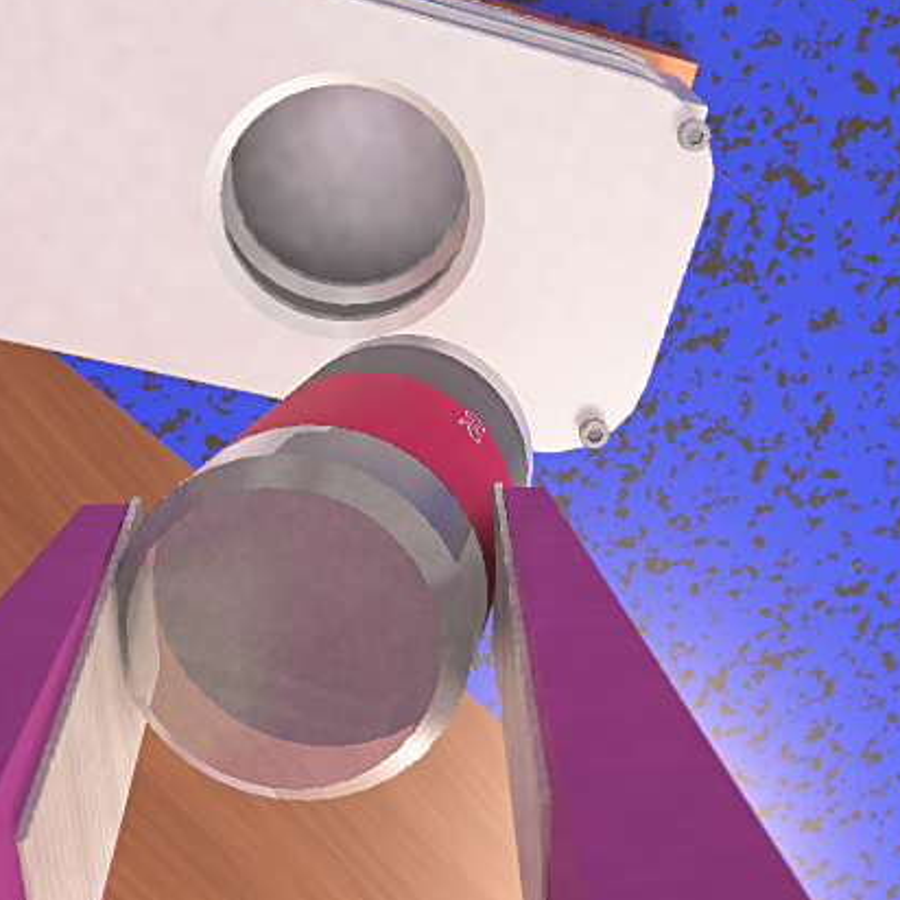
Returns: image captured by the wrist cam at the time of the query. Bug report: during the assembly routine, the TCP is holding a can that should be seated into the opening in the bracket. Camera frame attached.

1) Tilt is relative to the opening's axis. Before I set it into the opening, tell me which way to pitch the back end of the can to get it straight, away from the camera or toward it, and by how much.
Away from the camera by 11°
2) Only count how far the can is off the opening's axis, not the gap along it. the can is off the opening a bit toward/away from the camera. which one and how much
away, 16.6 mm
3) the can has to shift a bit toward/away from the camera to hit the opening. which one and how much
toward, 16.6 mm
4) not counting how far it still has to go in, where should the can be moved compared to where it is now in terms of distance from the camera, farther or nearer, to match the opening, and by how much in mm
nearer, 16.6 mm
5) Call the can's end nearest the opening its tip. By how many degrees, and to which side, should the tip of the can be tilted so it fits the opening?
11° to the left
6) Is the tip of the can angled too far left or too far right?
Too far right
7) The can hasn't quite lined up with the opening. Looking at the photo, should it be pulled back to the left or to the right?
It should be pulled back to the left.
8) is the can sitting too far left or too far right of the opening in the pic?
too far right
